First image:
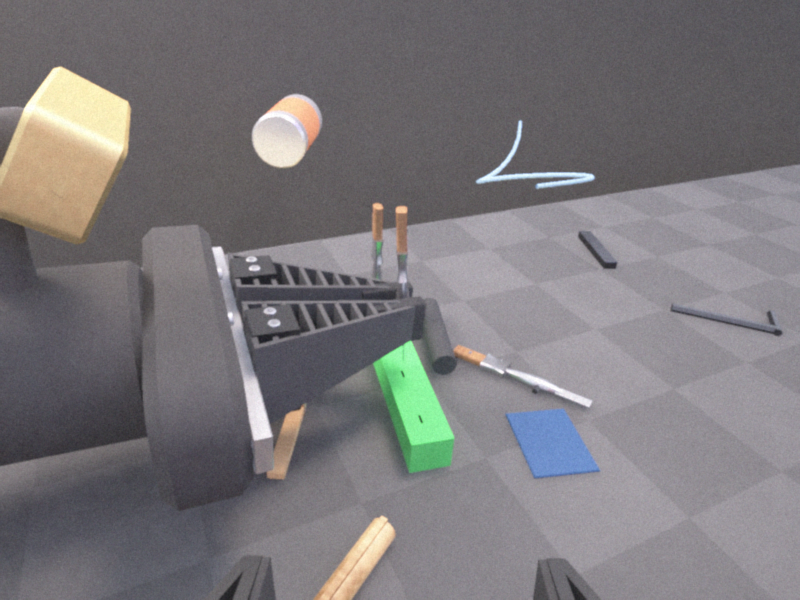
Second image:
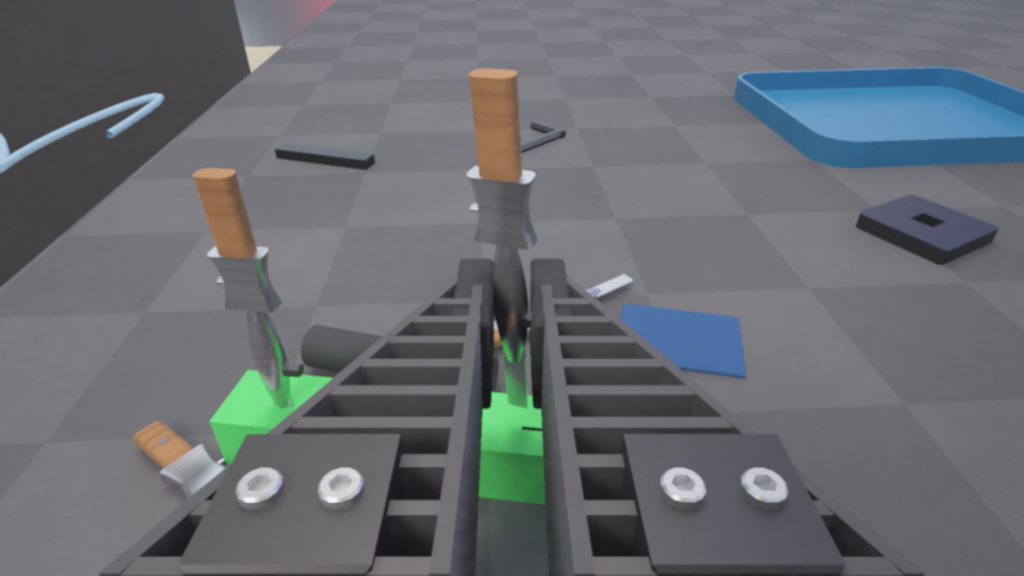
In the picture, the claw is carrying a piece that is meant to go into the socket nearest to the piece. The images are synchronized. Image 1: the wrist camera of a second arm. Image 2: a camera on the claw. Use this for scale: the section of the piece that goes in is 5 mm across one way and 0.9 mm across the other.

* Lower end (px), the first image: [403, 359]
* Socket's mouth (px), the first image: [402, 374]
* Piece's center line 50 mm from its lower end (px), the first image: [402, 264]
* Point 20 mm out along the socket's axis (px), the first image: [404, 340]
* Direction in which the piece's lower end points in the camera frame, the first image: [0.01, 0.86, 0.51]
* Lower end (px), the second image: [518, 405]
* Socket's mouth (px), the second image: [532, 428]
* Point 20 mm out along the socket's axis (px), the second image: [533, 363]
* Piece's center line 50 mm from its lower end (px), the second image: [503, 212]
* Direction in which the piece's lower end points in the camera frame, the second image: [0.06, 0.81, 0.59]
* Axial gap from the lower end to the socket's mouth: 6.2 mm
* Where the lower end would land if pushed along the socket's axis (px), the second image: [518, 424]
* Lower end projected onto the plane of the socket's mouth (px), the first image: [403, 369]

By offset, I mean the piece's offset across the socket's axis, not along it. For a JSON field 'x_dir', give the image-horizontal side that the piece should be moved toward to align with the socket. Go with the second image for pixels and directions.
right

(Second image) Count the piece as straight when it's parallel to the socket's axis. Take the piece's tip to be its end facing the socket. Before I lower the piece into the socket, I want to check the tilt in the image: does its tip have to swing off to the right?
No

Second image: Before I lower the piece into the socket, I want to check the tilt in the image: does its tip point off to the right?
Yes

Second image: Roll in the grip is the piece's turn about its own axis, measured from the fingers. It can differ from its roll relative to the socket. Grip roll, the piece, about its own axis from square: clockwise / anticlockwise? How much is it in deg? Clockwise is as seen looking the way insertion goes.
Clockwise, 22°

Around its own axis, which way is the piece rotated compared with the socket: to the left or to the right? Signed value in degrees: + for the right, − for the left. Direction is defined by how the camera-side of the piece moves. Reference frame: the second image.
-14

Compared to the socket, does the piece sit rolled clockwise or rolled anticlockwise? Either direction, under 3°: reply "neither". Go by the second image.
Clockwise

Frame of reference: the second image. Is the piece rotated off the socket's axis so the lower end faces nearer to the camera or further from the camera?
Further

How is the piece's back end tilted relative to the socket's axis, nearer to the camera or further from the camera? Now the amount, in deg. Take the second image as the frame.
Nearer, 2°

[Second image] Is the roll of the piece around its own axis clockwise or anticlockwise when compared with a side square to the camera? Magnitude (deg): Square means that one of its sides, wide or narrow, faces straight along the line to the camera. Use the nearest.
Clockwise, 25°

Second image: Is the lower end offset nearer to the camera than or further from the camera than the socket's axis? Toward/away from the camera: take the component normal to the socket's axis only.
Further

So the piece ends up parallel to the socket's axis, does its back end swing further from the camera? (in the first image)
No

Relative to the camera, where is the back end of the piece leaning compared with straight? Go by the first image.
Away from the camera
